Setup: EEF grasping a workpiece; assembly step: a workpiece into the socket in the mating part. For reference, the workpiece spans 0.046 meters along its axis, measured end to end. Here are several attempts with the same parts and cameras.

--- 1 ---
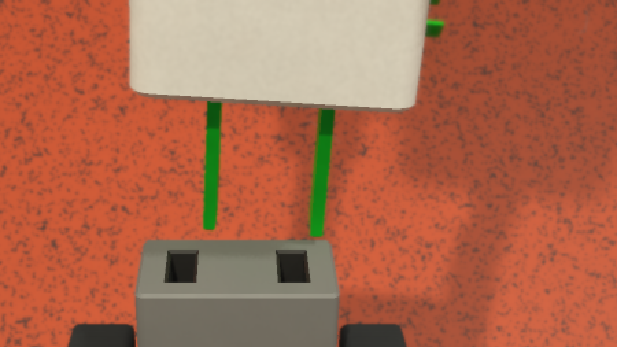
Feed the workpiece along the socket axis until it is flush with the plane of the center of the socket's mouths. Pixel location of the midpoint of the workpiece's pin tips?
(262, 233)
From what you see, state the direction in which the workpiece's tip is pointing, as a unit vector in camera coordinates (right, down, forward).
[-0.05, 0.83, 0.55]

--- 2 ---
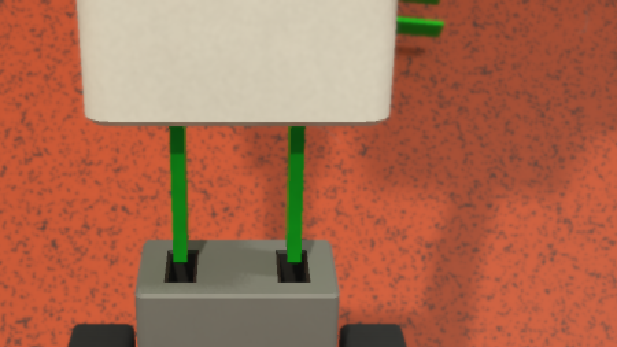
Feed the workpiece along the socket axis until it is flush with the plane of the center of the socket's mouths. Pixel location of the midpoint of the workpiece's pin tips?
(237, 265)
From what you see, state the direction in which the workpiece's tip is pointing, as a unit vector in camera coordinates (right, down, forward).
[0.00, 0.85, 0.52]

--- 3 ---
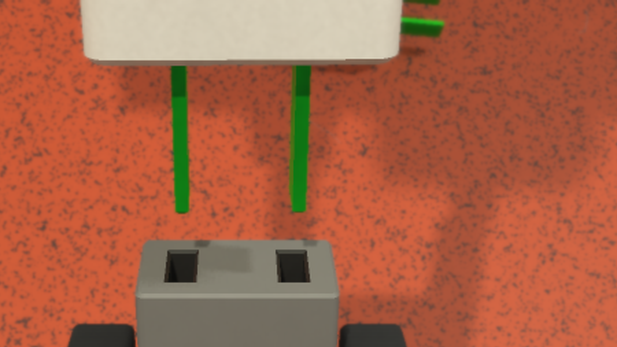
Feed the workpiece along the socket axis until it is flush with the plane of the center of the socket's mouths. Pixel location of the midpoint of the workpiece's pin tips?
(239, 266)
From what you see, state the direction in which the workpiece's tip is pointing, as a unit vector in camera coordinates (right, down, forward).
[0.00, 0.85, 0.52]

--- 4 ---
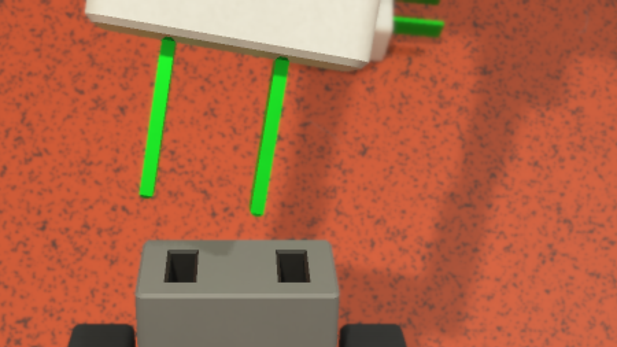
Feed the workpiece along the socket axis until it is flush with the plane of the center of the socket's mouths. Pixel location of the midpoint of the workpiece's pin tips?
(202, 247)
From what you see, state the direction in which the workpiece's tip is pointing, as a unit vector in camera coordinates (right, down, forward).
[-0.16, 0.96, 0.23]

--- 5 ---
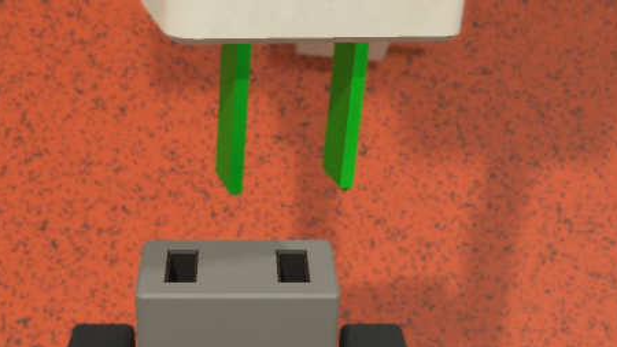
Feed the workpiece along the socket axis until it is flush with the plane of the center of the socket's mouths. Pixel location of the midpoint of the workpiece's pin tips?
(281, 256)
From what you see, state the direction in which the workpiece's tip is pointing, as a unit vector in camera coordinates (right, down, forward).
[-0.06, 0.86, 0.51]

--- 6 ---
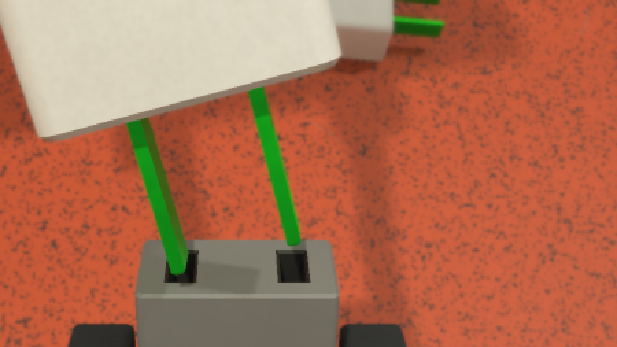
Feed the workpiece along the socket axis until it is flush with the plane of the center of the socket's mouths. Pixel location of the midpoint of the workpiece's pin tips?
(237, 286)
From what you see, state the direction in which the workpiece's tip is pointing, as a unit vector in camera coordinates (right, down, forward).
[0.26, 0.89, 0.39]

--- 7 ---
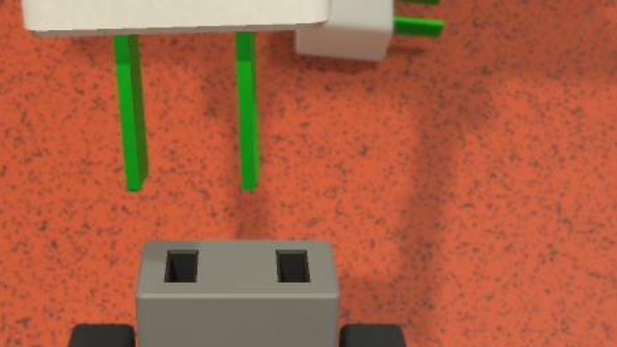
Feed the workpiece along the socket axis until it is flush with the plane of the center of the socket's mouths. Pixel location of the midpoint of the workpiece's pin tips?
(195, 257)
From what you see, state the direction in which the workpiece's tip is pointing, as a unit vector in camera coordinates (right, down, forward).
[0.04, 0.89, 0.45]

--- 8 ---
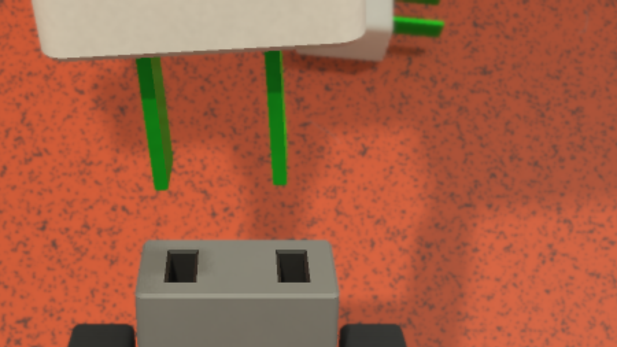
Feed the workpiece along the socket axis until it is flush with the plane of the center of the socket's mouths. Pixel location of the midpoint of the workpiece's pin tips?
(223, 267)
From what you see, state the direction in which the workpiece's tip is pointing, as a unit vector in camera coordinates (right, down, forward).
[0.08, 0.75, 0.65]
